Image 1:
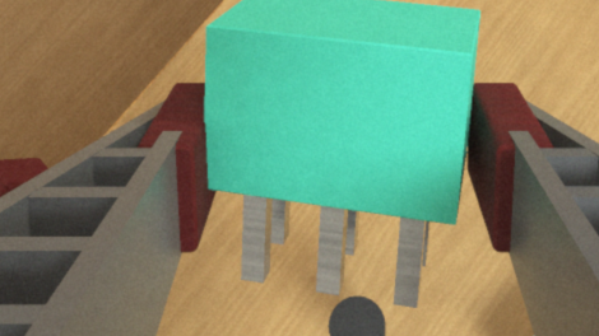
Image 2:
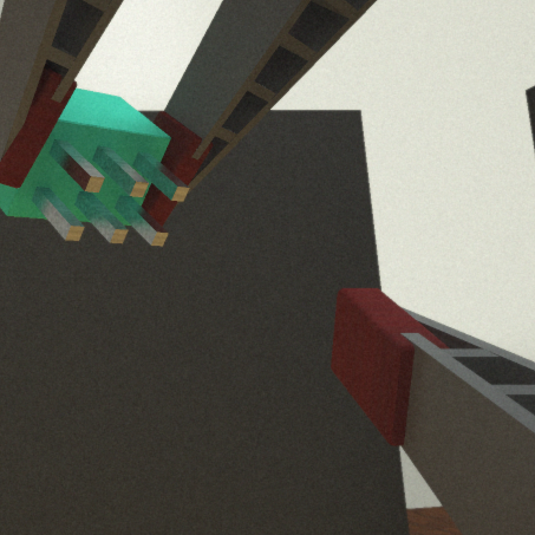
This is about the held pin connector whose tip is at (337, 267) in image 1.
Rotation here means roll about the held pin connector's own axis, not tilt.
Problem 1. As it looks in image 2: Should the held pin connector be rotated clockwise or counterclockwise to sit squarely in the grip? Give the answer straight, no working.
clockwise
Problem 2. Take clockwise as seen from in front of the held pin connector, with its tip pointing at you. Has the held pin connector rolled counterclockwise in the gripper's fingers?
yes
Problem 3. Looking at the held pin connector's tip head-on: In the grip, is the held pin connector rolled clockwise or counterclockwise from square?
counterclockwise
